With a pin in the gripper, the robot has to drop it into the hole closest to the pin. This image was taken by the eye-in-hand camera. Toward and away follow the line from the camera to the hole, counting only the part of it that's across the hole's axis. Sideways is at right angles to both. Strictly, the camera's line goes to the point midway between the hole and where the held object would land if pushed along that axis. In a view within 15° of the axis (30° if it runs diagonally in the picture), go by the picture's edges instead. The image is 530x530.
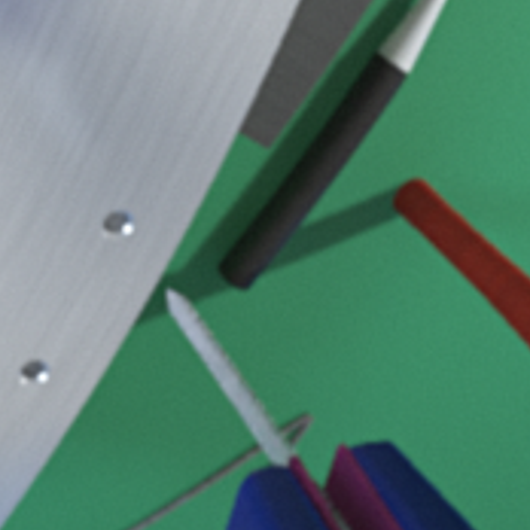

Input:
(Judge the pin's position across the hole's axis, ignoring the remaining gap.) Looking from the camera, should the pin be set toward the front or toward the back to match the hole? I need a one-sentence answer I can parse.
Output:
It should be set toward the back.
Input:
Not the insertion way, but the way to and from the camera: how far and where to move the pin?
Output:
1 mm farther from the camera
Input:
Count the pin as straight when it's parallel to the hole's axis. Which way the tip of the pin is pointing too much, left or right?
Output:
It points too much to the left.
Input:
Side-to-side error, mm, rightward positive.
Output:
2 mm
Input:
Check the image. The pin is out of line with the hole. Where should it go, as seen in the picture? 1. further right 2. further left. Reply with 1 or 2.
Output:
2
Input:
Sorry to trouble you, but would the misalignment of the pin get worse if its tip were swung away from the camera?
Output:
Yes
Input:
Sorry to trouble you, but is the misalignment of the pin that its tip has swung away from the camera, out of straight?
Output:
Yes
